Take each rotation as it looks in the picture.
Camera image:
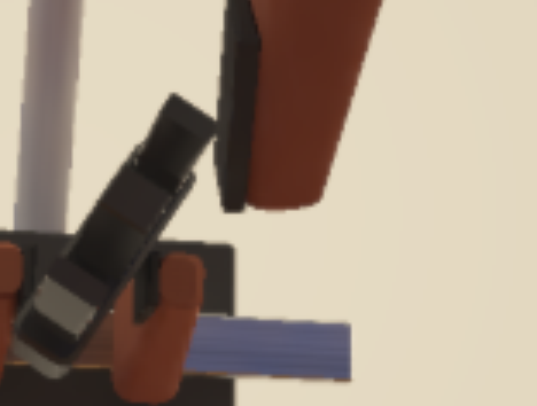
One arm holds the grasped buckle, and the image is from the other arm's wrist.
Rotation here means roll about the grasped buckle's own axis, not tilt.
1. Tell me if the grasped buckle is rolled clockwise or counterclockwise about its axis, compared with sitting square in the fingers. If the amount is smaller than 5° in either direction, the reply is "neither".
clockwise
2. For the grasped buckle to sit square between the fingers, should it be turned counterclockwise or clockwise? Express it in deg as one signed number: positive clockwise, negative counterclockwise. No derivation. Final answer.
-31
